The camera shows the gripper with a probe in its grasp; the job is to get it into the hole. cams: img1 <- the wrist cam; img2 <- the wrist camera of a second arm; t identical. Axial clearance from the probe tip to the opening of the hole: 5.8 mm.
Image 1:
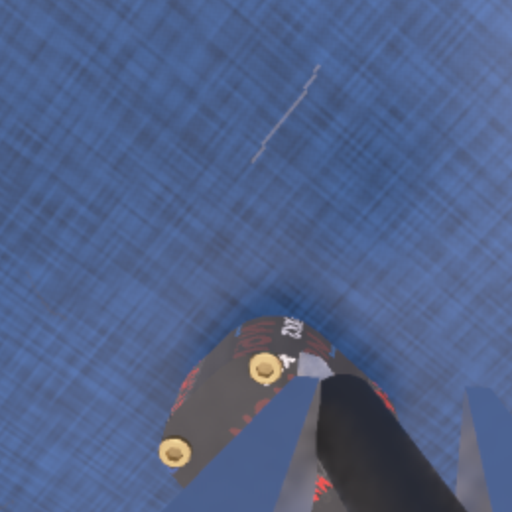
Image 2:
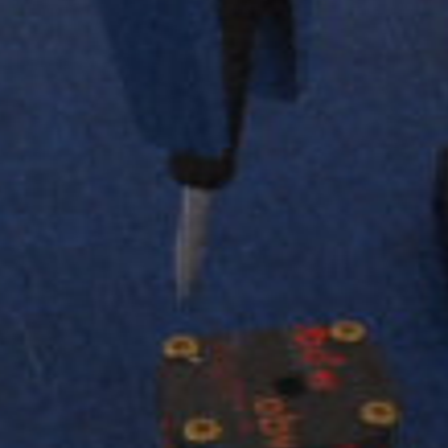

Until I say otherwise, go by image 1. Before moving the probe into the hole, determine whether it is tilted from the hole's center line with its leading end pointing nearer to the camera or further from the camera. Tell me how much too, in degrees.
Further, 5.5 deg

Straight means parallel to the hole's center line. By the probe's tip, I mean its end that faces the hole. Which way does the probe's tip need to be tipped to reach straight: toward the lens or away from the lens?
Toward the lens, by 5.5°.

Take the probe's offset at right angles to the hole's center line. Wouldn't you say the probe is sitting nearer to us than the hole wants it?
Yes

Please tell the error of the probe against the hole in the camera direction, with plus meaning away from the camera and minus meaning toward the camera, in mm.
-27 mm

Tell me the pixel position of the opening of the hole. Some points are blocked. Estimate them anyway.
(293, 467)

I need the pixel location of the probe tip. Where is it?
(301, 353)

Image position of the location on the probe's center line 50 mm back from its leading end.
(392, 493)

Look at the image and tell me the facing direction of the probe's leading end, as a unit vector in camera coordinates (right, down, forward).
[-0.30, -0.34, 0.89]

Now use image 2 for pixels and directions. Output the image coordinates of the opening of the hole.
(290, 382)

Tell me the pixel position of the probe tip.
(181, 301)

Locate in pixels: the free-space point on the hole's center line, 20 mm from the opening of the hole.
(295, 289)

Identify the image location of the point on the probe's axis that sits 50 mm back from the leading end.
(221, 27)

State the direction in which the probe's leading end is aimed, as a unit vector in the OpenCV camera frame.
[-0.13, 0.89, 0.44]

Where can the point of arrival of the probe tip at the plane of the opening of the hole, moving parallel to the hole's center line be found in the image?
(181, 326)

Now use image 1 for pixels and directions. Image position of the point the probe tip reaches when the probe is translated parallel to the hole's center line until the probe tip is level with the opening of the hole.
(303, 340)

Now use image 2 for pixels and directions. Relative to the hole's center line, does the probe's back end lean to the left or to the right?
Right
